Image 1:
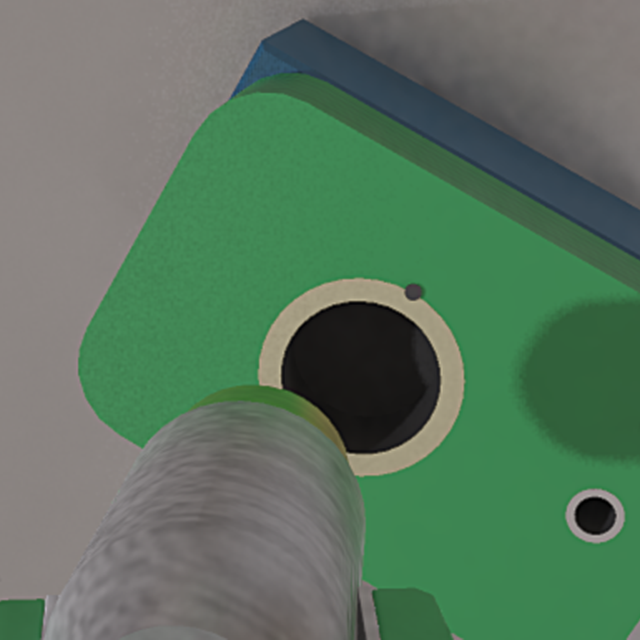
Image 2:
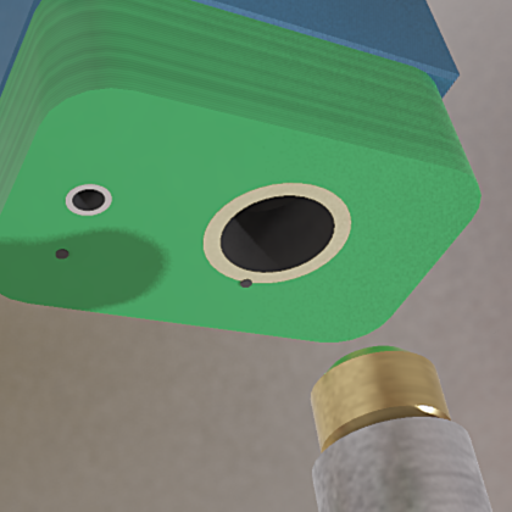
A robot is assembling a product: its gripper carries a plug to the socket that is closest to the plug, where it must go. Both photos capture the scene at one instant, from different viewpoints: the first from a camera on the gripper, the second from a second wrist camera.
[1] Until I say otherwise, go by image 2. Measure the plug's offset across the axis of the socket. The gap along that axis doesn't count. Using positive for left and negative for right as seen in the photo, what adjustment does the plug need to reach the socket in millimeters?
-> +8.3 mm
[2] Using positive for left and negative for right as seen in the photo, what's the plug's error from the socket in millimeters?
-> -8.3 mm
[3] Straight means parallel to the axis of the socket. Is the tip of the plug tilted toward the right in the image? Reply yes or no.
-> yes
